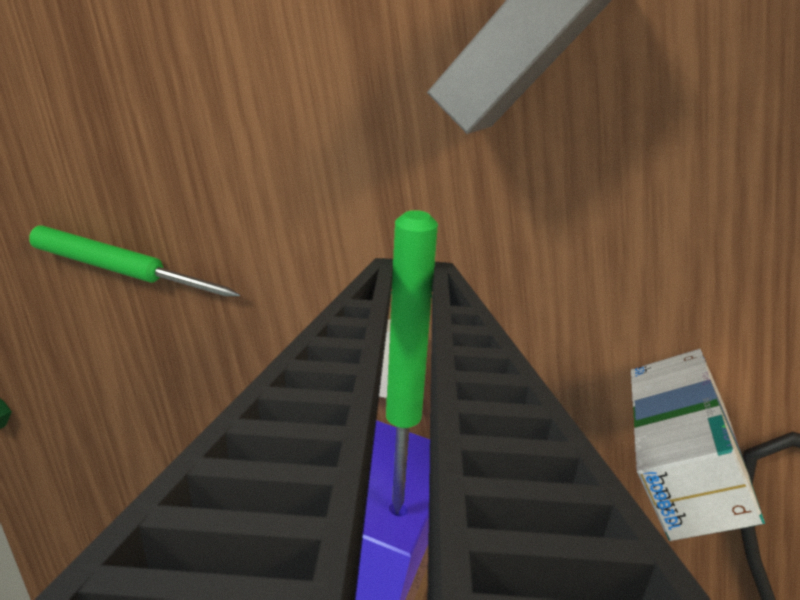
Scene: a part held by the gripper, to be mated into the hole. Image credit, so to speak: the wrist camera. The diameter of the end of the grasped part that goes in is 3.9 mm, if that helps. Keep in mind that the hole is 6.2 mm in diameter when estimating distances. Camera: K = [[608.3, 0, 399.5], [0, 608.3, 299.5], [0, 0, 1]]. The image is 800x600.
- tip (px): [397, 513]
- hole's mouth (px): [398, 509]
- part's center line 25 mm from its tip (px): [401, 454]
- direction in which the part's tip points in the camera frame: [-0.05, 0.87, 0.49]
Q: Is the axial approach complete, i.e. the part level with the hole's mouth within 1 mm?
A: yes
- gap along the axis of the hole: 0.0002 m
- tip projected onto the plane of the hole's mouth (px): [397, 514]
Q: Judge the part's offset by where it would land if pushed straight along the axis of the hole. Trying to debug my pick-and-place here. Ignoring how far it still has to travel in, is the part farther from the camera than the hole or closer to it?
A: Closer
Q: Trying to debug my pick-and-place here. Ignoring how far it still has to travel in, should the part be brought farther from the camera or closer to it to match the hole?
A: Farther
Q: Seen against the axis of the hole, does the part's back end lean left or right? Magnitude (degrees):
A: 7 degrees left
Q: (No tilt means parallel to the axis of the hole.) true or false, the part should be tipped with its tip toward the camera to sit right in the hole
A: true
